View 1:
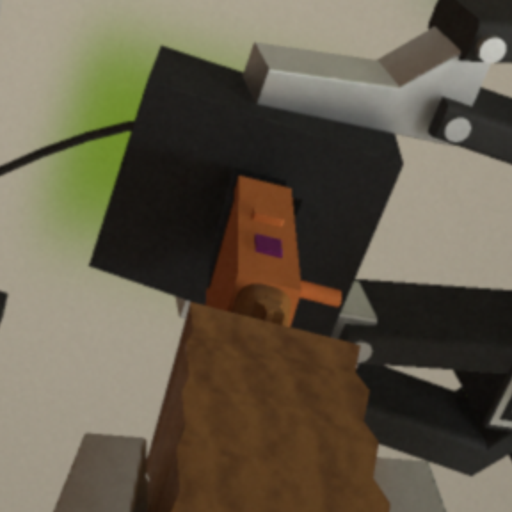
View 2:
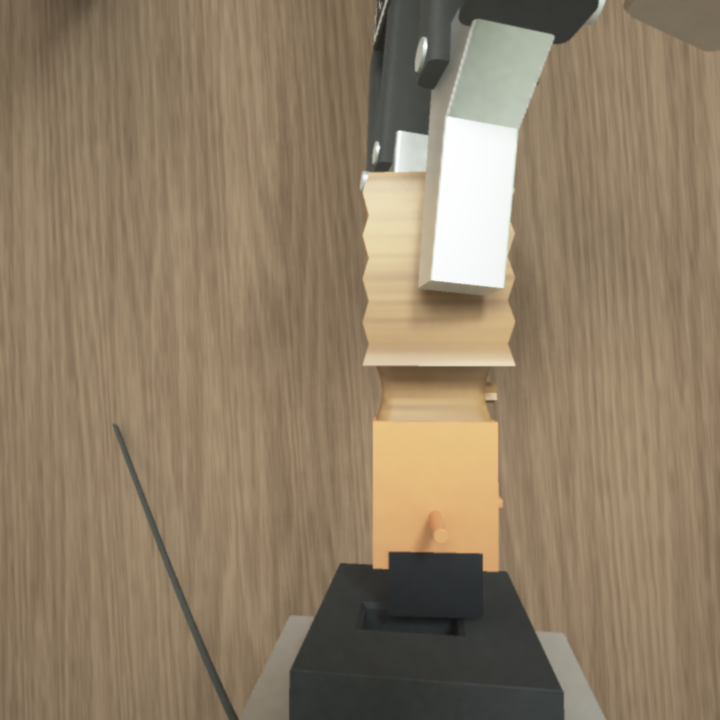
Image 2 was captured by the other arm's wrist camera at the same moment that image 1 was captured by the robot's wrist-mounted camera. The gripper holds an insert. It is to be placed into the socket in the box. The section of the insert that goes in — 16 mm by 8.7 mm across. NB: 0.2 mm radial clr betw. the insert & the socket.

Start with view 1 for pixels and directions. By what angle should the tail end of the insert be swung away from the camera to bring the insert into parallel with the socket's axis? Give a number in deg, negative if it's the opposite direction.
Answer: -1
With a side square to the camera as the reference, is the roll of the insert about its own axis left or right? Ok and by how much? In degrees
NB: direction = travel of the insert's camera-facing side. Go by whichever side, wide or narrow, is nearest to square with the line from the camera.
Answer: Right, 15 degrees
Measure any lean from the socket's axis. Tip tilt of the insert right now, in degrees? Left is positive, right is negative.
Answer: +2°
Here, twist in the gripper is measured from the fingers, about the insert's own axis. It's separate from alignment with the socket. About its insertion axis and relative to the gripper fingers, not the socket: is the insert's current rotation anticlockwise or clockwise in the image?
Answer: clockwise
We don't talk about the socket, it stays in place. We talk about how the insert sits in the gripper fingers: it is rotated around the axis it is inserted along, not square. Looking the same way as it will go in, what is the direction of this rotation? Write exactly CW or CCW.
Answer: CW
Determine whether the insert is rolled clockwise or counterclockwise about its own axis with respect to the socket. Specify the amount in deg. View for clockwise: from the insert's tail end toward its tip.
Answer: Counterclockwise, 4 degrees
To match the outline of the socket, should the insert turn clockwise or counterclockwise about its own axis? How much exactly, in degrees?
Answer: Clockwise, 4 degrees
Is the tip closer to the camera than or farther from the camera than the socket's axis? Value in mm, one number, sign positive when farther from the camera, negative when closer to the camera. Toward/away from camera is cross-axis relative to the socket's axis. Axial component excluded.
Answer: -4.5
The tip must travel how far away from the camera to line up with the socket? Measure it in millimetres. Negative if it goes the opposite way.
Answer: +4.5
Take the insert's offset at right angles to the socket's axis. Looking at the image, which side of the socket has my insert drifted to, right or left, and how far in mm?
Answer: Left, 1.3 mm
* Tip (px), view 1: [247, 213]
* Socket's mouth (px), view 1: [254, 234]
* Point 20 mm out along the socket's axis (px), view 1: [249, 309]
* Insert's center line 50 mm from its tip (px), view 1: [249, 456]
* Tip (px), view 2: [433, 605]
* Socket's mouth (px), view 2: [410, 617]
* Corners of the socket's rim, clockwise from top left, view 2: [366, 603], [456, 608], [459, 633], [360, 626]
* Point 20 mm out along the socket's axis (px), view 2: [410, 500]
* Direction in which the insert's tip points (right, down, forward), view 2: [0.00, 1.00, -0.02]
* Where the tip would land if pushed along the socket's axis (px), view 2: [433, 612]
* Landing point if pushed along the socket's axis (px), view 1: [247, 210]
